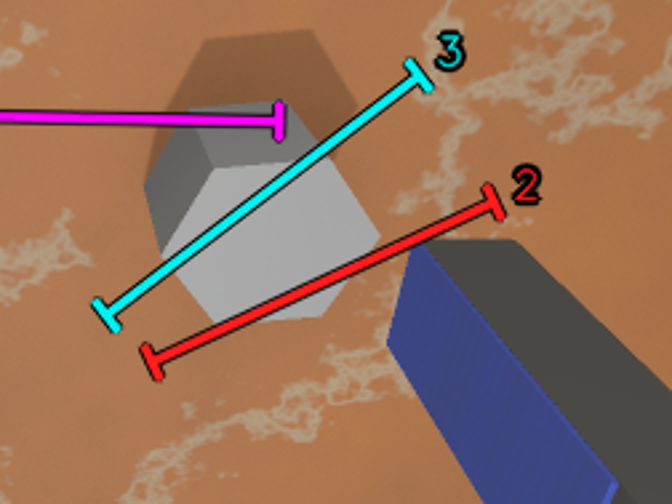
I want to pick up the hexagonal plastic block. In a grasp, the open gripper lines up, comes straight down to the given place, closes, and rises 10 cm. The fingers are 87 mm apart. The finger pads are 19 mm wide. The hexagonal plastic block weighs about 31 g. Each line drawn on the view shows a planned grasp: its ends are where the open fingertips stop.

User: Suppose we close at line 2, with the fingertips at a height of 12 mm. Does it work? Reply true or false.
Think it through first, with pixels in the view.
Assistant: Open fingertips: (151, 362) and (493, 202)
Way in: clear.
The fingers overlap it by 15 mm from their tips.
They only catch its edge, so the first finger pushes it aside.
Answer: false
